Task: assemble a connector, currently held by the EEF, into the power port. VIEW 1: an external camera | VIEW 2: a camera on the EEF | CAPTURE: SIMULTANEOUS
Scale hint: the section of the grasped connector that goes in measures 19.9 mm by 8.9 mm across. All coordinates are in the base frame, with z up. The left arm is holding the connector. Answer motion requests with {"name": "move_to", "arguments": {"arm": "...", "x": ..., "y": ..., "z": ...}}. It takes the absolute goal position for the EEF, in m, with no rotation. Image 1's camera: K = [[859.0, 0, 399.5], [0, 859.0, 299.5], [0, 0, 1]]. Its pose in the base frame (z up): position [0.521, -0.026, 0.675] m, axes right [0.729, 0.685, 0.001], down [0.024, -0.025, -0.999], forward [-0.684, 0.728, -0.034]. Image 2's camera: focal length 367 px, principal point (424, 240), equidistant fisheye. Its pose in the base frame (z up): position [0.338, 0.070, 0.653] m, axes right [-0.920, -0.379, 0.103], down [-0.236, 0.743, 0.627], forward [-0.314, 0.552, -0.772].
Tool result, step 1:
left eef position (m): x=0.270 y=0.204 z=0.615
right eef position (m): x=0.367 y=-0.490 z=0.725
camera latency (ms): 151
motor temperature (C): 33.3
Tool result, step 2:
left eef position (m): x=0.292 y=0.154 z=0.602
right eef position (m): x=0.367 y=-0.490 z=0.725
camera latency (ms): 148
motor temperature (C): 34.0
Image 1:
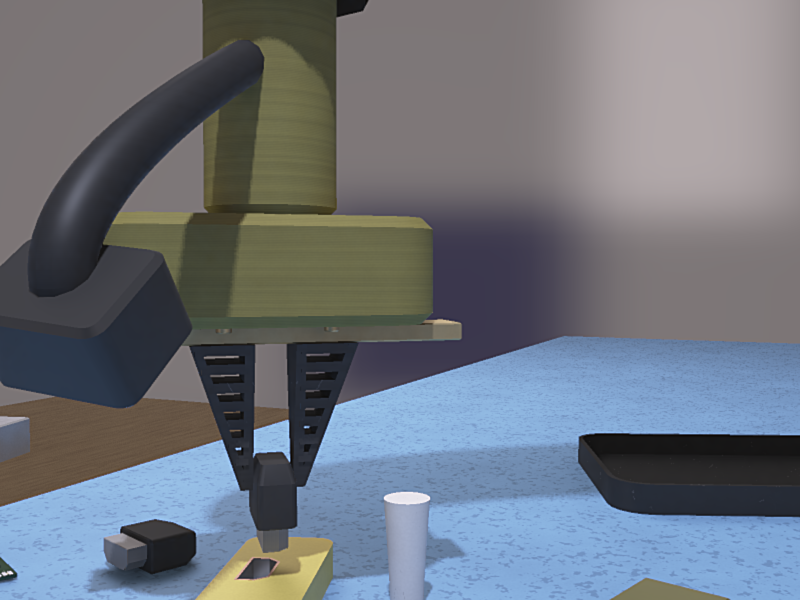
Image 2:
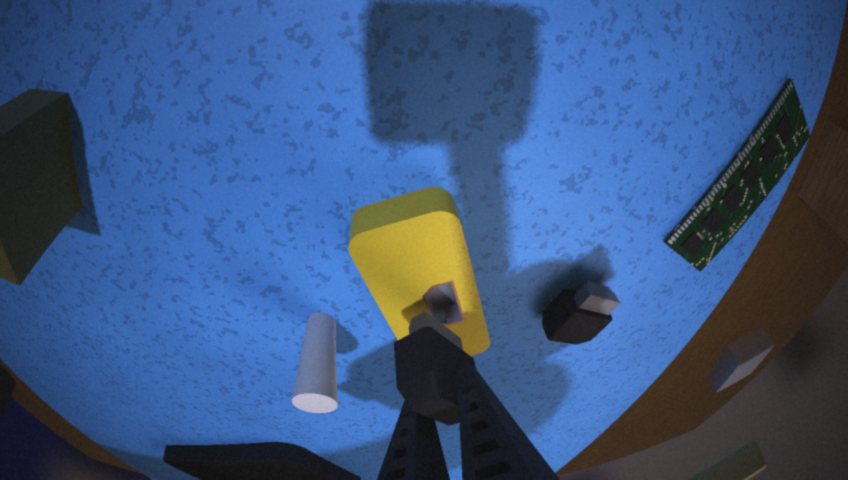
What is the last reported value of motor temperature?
34.0 C

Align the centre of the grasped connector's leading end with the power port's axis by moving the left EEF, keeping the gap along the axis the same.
{"name": "move_to", "arguments": {"arm": "left", "x": 0.288, "y": 0.151, "z": 0.602}}
